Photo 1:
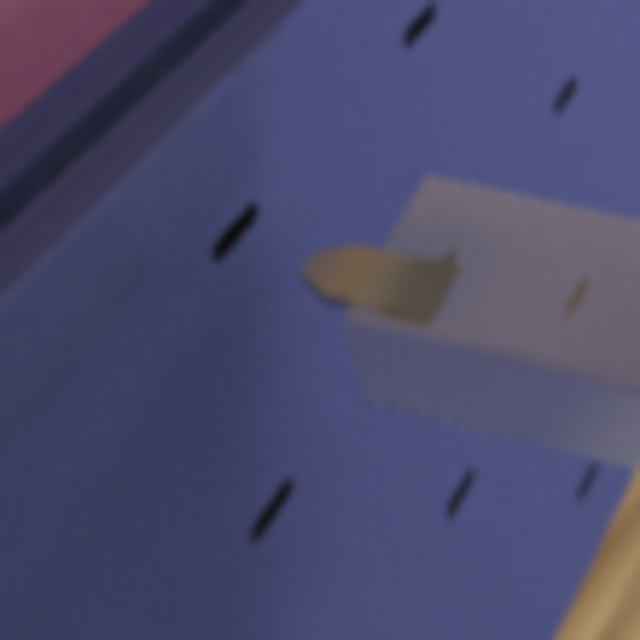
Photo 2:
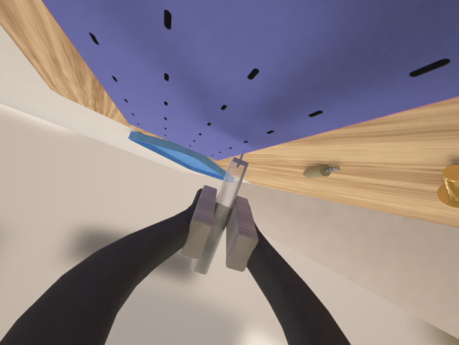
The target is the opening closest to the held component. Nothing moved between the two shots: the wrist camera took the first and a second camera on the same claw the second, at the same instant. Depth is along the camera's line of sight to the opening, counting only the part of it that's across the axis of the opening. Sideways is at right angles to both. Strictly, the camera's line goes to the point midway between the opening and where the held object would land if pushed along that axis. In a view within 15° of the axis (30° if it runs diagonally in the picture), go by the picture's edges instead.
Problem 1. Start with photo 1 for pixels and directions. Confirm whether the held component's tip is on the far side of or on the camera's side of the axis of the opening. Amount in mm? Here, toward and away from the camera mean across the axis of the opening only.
Camera's side, 1.1 mm
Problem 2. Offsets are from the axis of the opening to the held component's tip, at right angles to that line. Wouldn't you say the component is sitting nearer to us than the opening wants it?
Yes
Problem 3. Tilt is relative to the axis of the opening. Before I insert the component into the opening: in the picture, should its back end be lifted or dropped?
Lifted
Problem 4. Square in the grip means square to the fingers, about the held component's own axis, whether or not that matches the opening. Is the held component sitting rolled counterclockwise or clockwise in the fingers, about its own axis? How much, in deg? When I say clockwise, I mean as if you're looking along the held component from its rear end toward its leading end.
Unclear from this view: probably between 13.0° clockwise and 21.0° counterclockwise. A closer look or another angle would help.
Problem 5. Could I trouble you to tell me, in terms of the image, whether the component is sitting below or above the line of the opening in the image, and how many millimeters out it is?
Below, 1.1 mm
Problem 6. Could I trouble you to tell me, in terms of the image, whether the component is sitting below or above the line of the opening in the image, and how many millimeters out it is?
Below, 1.1 mm
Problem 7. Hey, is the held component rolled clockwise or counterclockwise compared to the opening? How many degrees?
Unclear from this view: somewhere between 7.0° counterclockwise and 41.0° counterclockwise. I'd look again from closer, or from another side.
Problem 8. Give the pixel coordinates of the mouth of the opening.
(236, 231)
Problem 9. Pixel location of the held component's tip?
(305, 265)
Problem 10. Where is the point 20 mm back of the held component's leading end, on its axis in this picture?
(599, 332)
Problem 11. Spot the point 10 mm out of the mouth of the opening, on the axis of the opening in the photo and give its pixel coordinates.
(375, 258)
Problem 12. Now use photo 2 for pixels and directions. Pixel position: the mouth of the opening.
(245, 142)
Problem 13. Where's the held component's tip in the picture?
(243, 151)
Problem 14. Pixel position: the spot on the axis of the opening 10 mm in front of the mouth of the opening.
(240, 158)
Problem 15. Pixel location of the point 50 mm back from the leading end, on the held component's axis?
(210, 237)
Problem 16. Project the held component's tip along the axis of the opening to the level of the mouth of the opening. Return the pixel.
(246, 141)
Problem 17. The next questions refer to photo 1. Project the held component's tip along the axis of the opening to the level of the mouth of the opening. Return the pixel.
(222, 248)
